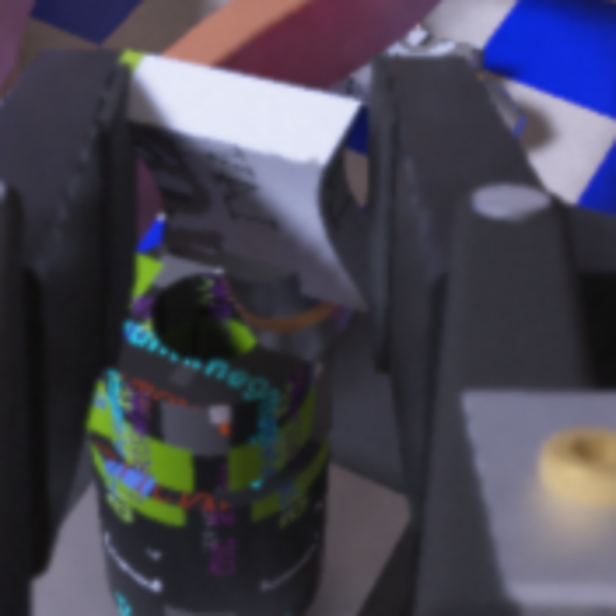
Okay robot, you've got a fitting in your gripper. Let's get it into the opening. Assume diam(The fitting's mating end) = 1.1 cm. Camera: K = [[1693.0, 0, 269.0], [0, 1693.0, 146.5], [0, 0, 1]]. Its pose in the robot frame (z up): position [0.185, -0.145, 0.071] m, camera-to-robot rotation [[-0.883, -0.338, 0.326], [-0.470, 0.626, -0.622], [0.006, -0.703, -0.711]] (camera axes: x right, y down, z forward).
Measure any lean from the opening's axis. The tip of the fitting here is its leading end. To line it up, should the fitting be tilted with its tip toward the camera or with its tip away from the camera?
Tilt it 3° with its tip toward the camera.

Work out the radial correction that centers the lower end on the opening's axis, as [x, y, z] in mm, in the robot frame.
[11.8, 0.2, 0.0]
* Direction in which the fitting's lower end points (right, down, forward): [0.24, 0.64, 0.73]
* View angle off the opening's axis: 39 degrees
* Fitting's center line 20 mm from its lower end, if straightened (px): [317, 198]
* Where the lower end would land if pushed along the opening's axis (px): [310, 359]

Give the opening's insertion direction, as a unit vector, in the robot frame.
[0.00, 0.00, -1.00]
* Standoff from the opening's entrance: 3.6 mm
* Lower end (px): [311, 337]

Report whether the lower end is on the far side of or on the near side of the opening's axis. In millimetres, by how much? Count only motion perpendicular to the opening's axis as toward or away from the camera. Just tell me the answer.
Near side, 5.4 mm

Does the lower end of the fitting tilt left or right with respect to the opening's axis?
Right

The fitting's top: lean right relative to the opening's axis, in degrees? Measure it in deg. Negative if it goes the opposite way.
-14
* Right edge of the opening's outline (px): [265, 316]
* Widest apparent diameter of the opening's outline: 116 px
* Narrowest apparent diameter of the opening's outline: 90 px
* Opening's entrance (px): [207, 316]

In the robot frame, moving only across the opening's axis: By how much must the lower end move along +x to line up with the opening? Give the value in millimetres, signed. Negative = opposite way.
11.8
